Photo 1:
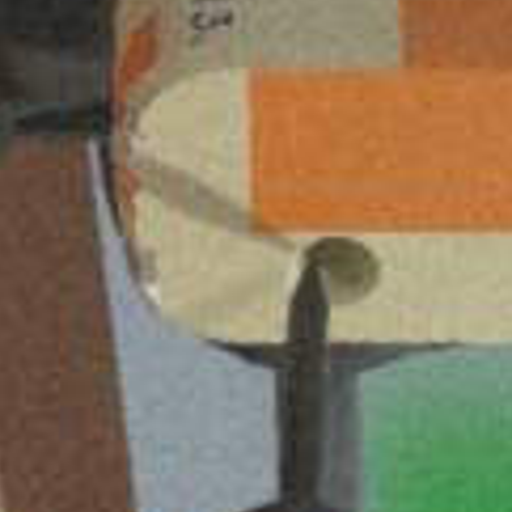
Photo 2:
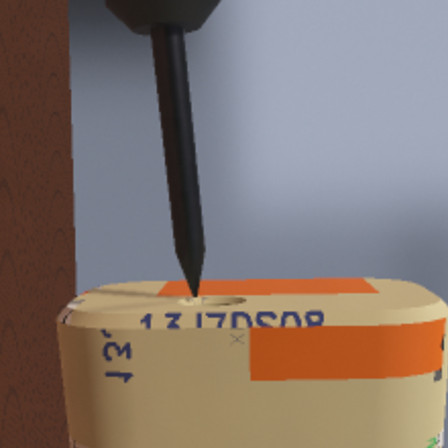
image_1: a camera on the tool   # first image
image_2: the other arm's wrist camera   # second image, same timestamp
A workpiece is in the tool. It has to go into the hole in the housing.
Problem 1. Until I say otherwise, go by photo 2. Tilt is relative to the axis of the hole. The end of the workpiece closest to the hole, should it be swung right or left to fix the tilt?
It should be swung left.
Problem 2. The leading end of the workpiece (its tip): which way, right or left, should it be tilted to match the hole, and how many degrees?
Left, 4°
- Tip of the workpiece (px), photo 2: (195, 297)
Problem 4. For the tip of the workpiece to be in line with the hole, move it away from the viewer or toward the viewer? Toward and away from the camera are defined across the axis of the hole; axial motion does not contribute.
Toward
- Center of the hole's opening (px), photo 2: (212, 300)
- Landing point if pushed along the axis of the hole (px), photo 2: (195, 299)
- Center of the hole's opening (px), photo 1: (334, 272)
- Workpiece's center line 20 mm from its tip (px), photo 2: (171, 70)
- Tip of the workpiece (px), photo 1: (310, 258)
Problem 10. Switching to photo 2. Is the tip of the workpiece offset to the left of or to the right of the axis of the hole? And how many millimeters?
Left, 1.6 mm
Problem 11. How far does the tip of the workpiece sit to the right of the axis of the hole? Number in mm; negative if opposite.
-1.6
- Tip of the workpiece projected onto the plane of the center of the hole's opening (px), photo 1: (310, 257)
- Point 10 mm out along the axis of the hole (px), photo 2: (208, 191)
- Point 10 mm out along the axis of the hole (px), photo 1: (338, 381)
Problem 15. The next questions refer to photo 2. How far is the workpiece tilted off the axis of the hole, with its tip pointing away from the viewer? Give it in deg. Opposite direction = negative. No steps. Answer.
0
